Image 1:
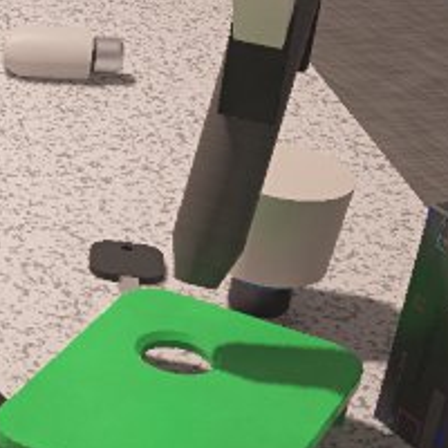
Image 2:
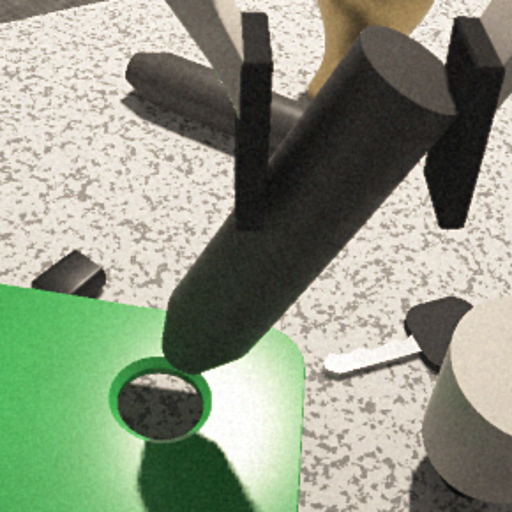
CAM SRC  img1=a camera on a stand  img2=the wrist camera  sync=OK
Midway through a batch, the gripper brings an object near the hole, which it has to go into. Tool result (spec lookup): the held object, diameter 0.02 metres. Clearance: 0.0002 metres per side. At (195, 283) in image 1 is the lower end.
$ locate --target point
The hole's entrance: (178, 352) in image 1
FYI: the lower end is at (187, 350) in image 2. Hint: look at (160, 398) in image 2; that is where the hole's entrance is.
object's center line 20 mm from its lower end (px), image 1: (216, 213)
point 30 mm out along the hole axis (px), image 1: (196, 257)
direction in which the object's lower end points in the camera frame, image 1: [-0.23, 0.95, 0.22]
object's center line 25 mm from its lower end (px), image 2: (241, 284)
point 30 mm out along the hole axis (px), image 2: (167, 319)
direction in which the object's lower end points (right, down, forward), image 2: [-0.44, 0.66, 0.60]
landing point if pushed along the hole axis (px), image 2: (180, 400)
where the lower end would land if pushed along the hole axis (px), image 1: (183, 345)

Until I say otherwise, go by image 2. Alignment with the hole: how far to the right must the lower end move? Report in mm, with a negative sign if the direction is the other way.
-5

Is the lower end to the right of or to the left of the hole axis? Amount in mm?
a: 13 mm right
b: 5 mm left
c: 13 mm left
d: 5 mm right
d

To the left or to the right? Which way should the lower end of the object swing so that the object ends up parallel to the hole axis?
right

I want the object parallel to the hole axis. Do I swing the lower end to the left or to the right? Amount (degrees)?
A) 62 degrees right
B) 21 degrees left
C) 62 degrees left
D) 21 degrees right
D

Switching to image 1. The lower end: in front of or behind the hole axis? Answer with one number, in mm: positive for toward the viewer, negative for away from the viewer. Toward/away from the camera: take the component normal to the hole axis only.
-5
